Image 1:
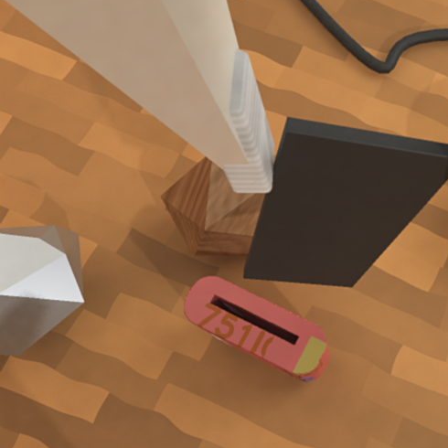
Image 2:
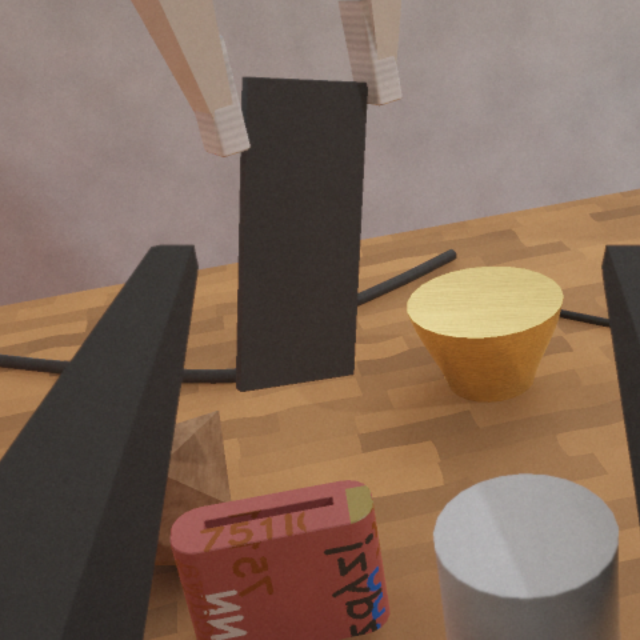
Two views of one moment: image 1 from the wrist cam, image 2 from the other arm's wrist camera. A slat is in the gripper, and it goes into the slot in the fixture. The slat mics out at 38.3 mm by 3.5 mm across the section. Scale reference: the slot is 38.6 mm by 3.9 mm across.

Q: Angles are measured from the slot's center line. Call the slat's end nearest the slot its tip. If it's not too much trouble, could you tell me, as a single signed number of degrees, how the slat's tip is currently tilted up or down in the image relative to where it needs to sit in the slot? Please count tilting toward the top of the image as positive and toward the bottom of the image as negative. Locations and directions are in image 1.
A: -5.0°
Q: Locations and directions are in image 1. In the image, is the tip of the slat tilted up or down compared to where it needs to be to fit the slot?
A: down
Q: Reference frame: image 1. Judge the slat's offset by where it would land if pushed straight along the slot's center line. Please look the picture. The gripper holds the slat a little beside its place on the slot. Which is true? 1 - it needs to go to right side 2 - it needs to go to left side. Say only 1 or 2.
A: 2
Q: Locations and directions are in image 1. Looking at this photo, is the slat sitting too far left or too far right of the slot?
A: It's sitting too far right.
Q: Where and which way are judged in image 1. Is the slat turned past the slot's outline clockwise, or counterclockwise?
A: counterclockwise
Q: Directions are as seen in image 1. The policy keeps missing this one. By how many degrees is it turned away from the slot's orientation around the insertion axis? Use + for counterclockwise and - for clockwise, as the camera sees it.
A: 25.7°
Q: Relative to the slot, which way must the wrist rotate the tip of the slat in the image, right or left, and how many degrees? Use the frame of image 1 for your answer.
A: Right, 15.1 degrees
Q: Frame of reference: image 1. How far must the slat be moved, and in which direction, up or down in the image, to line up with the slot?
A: 8.7 mm down
